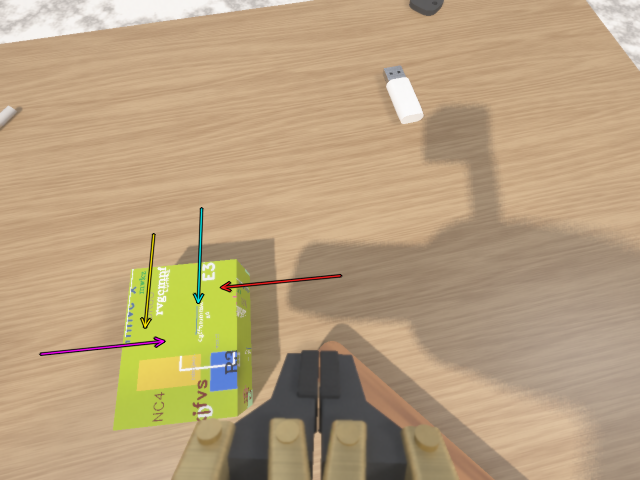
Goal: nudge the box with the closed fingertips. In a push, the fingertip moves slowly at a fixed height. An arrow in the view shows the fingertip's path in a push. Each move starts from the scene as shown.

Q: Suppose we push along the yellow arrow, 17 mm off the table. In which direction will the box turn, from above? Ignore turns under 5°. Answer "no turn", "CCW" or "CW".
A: CCW

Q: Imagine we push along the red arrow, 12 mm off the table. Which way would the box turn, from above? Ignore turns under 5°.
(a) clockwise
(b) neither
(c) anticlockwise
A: c

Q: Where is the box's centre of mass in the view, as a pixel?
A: (193, 338)
